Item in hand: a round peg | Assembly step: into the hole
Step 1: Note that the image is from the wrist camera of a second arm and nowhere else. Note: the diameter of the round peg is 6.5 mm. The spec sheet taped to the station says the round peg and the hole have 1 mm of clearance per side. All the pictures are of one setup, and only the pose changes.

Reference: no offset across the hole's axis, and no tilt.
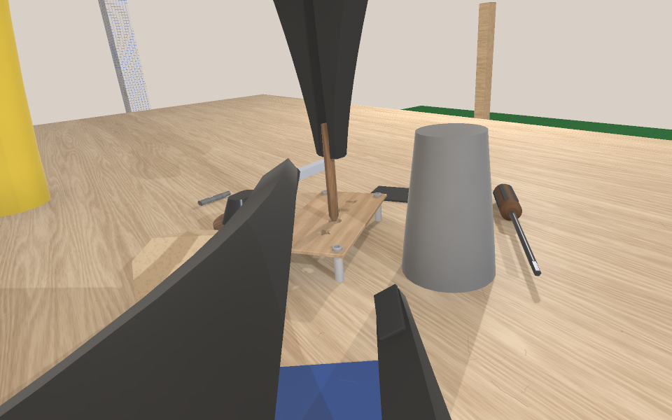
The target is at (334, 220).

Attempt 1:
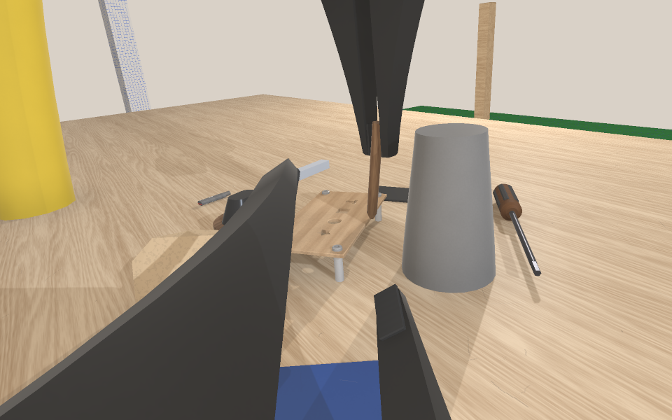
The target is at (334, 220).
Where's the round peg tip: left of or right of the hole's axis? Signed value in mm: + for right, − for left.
23.9

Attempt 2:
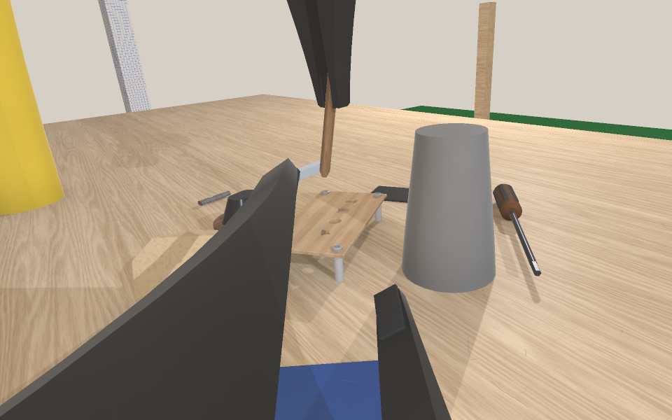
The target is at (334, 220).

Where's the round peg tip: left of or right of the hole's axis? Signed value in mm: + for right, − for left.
-4.0

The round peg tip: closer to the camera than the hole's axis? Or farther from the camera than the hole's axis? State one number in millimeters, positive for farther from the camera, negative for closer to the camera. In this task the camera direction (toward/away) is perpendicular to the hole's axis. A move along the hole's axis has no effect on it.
-3.2

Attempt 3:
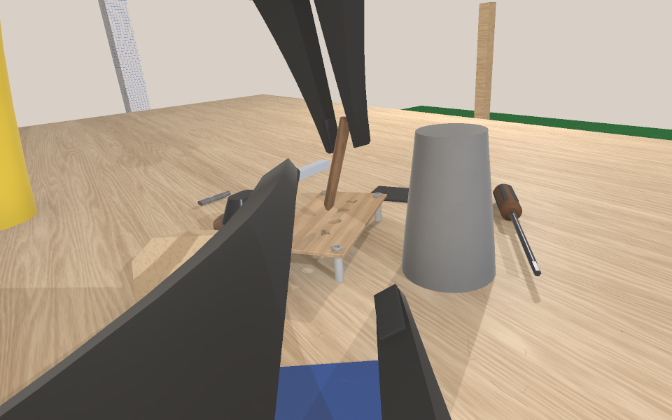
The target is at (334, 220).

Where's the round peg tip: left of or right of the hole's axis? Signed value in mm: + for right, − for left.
-3.4

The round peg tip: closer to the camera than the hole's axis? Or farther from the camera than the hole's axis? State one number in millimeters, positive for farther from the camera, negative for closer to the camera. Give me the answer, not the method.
-2.4

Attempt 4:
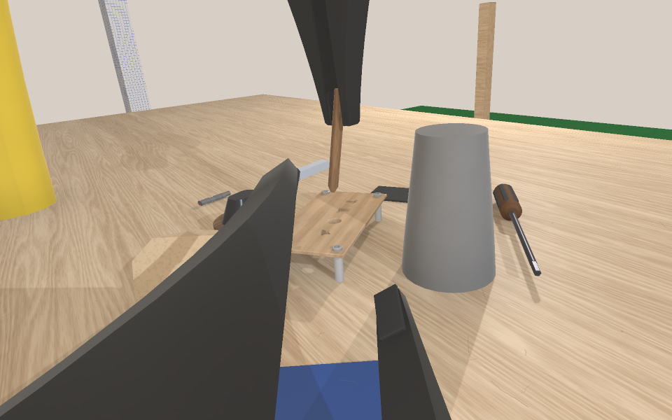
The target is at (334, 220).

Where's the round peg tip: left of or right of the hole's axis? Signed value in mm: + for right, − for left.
0.5

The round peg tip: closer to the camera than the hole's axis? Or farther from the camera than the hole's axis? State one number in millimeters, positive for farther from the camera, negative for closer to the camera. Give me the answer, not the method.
-1.9

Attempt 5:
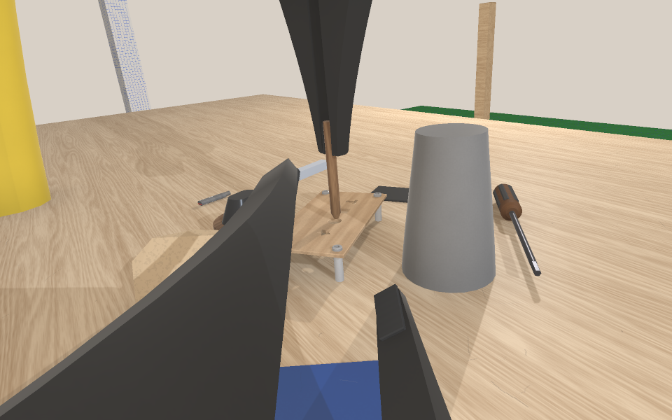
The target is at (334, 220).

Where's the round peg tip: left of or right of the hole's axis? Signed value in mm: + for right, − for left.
1.5

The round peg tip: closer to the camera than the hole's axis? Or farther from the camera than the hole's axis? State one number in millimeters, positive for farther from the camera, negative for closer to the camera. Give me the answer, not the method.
1.4

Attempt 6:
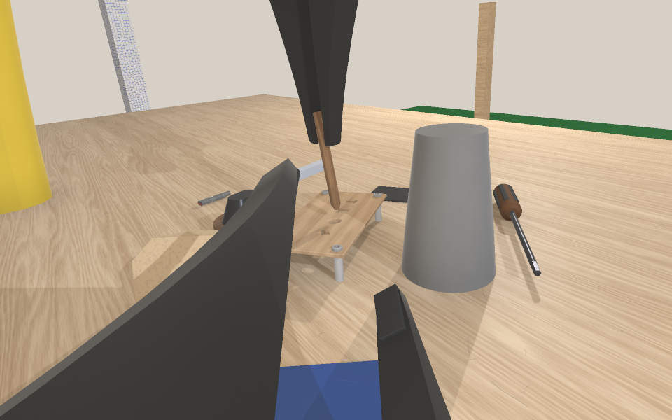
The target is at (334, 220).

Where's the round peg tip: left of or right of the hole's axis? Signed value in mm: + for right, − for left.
2.3

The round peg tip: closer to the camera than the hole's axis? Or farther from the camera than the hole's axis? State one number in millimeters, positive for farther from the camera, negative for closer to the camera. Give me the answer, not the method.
1.8

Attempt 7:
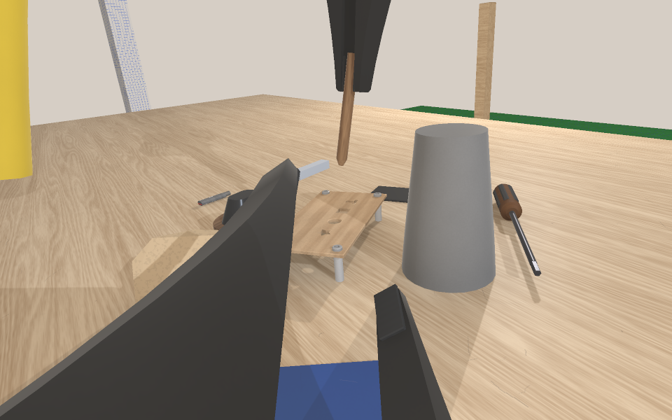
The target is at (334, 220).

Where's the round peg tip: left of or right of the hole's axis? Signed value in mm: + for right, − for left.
6.7

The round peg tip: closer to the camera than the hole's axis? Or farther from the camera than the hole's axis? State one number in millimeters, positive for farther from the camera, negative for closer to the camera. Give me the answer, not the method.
-9.2
